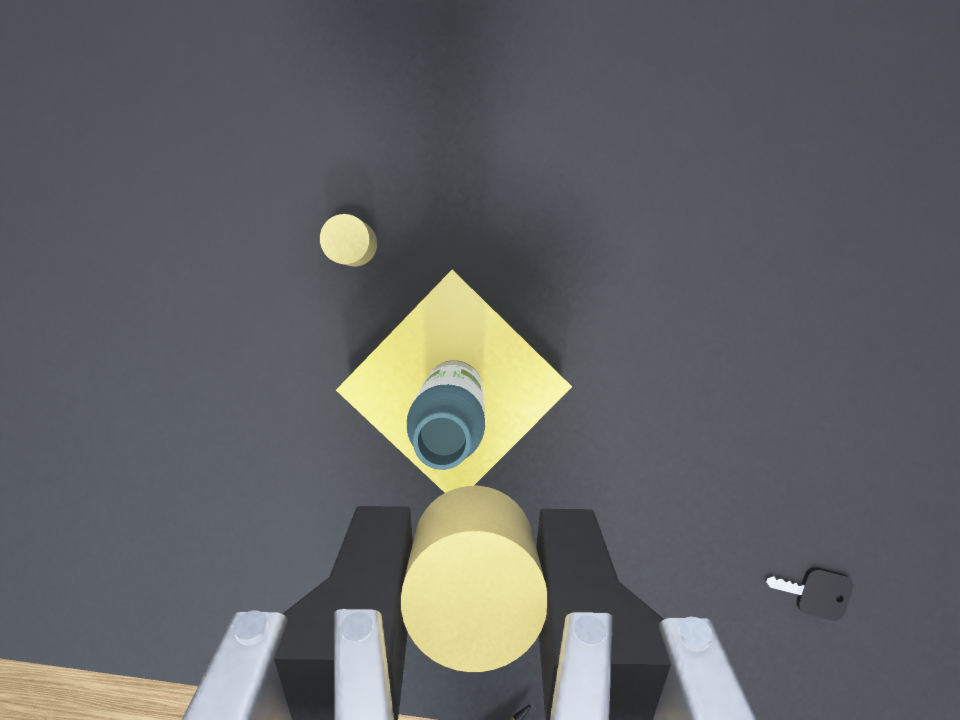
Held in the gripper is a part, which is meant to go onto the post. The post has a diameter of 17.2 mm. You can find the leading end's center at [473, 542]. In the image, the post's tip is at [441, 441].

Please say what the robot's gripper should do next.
Shift the part 9.5 mm to the left and 5.5 mm toward the top of the picture. Then slide it straight on.
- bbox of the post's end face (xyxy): [412, 412, 471, 470]
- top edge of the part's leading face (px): [473, 485]
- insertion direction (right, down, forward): [-0.01, -0.10, 1.00]
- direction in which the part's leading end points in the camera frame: [-0.01, -0.10, 1.00]
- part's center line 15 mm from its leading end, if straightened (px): [473, 576]
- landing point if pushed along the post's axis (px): [474, 459]
